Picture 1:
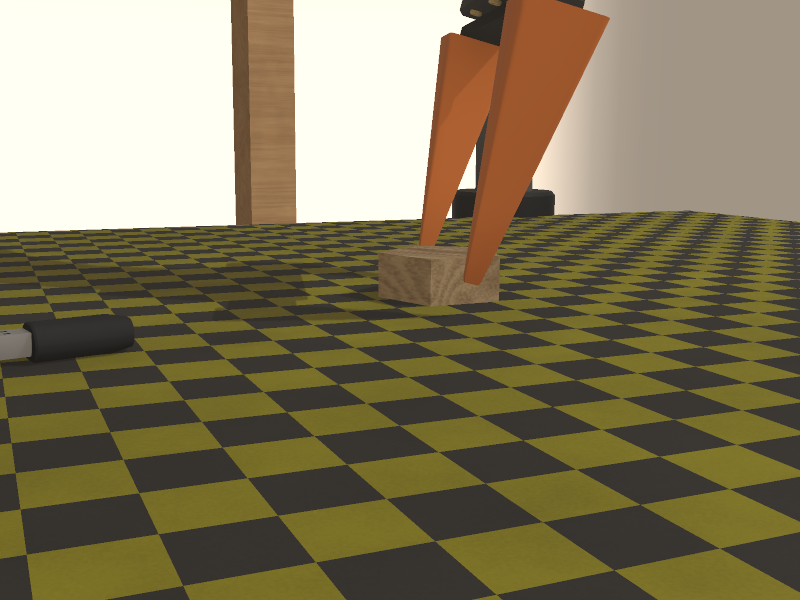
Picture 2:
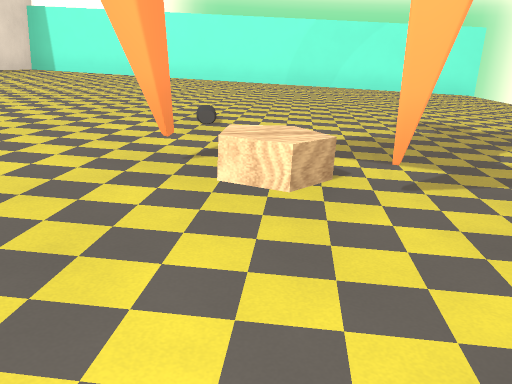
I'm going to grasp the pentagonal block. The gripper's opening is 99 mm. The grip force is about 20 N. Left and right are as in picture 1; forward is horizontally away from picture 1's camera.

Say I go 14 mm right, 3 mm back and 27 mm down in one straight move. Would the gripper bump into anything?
Yes.
